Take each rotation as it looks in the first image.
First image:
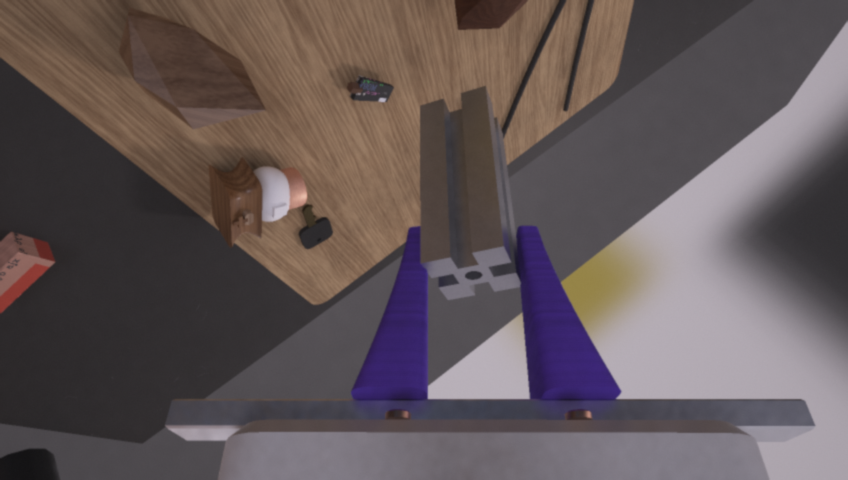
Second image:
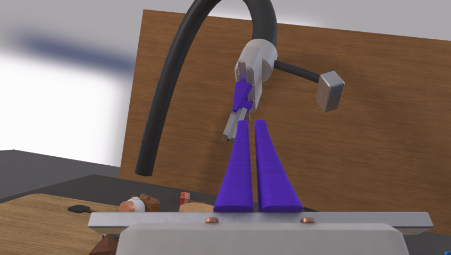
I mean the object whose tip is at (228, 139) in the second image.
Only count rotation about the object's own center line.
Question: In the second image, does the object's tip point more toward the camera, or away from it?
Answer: toward
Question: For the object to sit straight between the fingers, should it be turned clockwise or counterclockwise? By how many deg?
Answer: 19.8 deg clockwise
